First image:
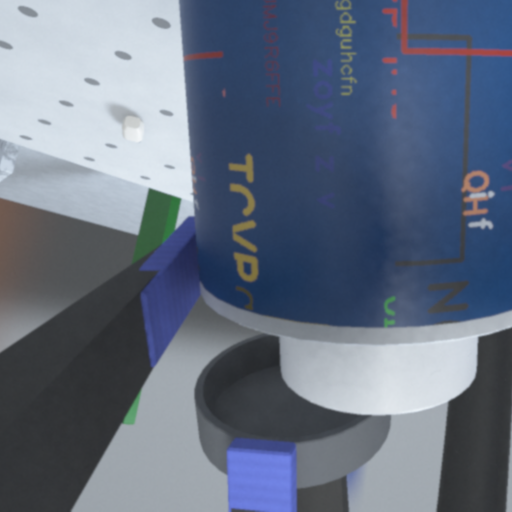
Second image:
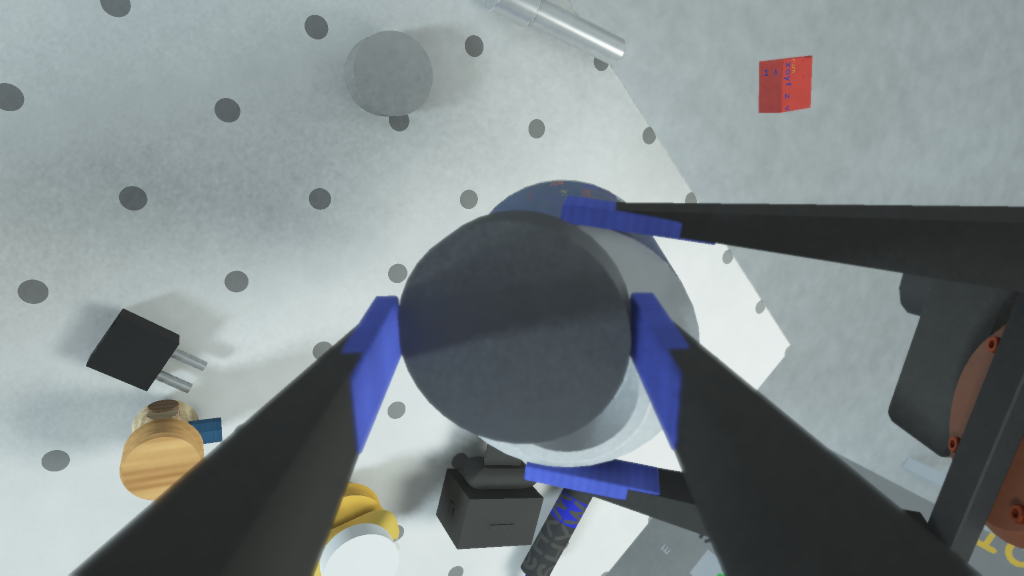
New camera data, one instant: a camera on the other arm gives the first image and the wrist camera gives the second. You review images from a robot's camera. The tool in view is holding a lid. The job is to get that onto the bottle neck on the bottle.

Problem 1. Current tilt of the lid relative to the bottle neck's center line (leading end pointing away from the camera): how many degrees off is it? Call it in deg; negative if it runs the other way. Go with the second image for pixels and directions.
1
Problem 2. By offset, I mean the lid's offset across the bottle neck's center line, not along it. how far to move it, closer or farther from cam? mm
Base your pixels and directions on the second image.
farther, 23.4 mm
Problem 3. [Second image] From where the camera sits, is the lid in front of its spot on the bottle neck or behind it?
in front
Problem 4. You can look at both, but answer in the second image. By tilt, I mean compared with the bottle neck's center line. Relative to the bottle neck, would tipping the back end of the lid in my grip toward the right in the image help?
Yes
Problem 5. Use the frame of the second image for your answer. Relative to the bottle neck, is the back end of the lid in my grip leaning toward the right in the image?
No
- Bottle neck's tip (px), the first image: x=378, y=366
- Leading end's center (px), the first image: x=294, y=377
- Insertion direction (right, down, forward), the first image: [0.00, -0.97, -0.24]
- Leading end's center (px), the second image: x=521, y=318
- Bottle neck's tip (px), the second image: x=566, y=389
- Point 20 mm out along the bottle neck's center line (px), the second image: x=567, y=430
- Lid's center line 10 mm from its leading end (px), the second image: x=512, y=333
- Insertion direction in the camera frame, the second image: [0.06, -0.32, 0.95]
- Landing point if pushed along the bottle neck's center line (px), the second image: x=523, y=303
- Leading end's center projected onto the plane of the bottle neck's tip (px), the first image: x=293, y=342
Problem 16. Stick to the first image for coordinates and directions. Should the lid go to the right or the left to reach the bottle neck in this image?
The right
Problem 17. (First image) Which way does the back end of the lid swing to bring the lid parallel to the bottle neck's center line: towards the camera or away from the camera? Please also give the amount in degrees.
Towards, 8°
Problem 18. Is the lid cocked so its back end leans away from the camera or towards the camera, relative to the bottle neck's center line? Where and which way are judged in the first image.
Away
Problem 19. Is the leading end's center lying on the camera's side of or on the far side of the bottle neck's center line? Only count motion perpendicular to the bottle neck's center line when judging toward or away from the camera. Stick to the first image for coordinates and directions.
Far side
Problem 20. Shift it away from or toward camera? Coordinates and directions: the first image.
Toward
